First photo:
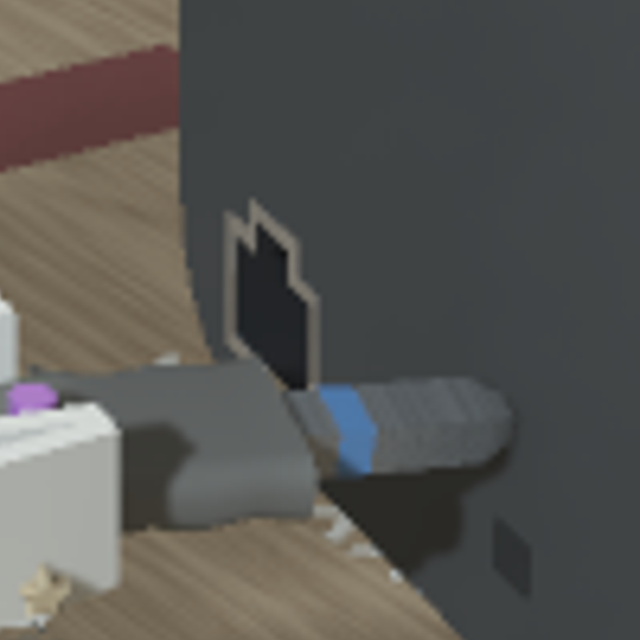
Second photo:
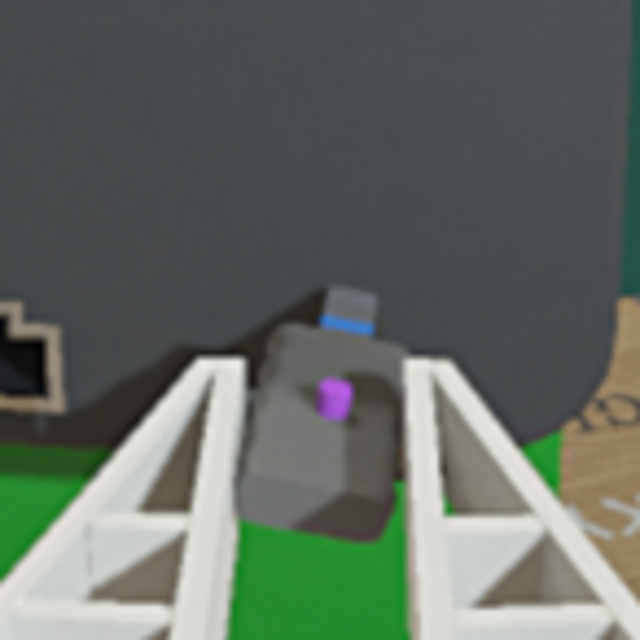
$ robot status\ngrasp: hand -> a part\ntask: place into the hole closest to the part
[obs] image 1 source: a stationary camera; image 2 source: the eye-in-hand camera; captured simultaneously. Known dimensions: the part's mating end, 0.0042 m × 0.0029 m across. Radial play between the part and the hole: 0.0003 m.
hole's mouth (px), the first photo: (511, 558)
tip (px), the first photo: (505, 416)
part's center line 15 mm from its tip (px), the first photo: (246, 440)
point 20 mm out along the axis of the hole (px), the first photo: (176, 621)
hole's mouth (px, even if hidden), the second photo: (362, 376)
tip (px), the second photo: (352, 297)
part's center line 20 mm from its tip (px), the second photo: (333, 393)
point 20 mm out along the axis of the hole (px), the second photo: (362, 490)
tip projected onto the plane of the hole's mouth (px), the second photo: (352, 296)
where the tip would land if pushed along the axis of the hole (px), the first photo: (509, 416)

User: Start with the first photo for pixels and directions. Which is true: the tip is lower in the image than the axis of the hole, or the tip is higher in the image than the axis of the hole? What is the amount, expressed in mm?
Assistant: higher, 7.8 mm

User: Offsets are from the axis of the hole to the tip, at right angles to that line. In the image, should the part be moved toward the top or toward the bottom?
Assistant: Bottom

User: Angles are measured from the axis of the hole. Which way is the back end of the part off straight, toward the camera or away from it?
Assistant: Away from the camera, by 2.3°.

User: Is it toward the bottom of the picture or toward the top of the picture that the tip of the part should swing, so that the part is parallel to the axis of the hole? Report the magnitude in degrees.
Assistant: up, 4.4 degrees

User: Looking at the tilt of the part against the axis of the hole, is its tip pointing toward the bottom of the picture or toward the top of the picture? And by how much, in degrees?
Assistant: down, 4.4 degrees

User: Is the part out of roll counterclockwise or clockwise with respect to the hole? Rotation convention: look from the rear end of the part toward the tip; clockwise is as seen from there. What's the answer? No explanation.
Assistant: clockwise

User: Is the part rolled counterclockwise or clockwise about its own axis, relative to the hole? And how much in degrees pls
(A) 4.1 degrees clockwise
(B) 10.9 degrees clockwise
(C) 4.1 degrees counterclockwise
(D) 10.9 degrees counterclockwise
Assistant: B

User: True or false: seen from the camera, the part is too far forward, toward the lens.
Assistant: True

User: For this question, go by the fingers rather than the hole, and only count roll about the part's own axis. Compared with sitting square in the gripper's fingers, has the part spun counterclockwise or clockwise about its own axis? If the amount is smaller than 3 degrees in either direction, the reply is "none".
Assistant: clockwise

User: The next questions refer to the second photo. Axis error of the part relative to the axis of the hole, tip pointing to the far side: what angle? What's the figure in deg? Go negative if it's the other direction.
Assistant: 2.8

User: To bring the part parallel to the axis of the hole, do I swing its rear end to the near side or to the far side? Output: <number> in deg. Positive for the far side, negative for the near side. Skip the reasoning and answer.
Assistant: 2.8
